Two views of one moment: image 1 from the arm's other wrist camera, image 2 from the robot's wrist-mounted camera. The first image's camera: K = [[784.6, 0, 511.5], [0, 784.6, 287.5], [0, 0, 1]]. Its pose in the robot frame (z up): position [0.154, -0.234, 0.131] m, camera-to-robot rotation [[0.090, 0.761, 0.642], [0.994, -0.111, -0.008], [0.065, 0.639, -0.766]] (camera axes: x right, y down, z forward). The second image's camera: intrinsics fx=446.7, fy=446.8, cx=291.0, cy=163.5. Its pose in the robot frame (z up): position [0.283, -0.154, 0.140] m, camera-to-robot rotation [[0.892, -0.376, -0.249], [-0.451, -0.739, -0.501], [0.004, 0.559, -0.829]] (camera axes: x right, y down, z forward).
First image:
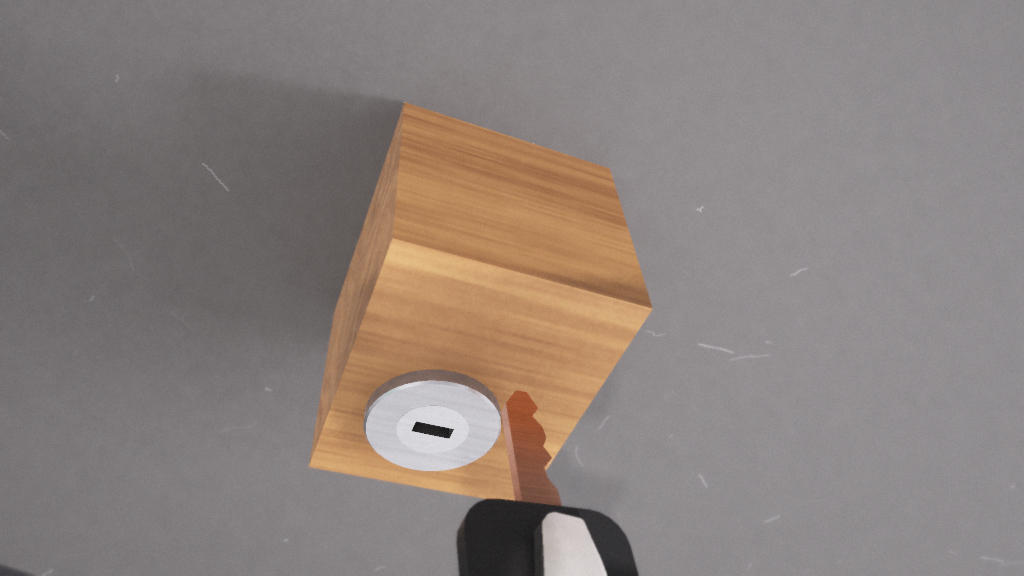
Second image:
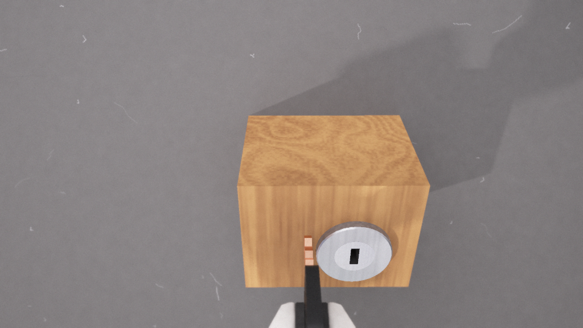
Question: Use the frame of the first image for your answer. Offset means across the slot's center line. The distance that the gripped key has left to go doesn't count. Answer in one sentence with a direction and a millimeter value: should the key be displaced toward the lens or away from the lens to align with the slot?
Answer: It should be displaced 10 mm away from the lens.
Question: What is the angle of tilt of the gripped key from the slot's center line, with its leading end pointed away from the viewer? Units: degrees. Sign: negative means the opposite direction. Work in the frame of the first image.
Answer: -1.3
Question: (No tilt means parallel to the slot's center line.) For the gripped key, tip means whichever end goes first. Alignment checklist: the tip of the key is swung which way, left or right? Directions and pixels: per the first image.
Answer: left
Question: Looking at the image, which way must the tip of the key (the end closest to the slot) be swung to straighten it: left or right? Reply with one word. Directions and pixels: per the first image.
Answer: right
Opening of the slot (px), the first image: [432, 429]
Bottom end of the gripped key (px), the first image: [518, 395]
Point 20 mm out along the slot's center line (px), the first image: [431, 535]
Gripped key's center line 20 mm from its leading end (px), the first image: [538, 503]
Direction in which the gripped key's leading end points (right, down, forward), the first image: [-0.13, -0.65, 0.75]
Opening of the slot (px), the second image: [354, 256]
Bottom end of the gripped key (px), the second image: [307, 237]
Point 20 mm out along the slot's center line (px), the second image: [363, 311]
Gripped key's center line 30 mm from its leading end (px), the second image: [311, 322]
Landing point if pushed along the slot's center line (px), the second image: [307, 232]
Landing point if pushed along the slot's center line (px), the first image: [518, 385]
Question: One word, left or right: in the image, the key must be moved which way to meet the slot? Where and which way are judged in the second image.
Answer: right
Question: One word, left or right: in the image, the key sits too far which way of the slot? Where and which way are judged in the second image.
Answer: left
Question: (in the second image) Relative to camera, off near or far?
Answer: Near
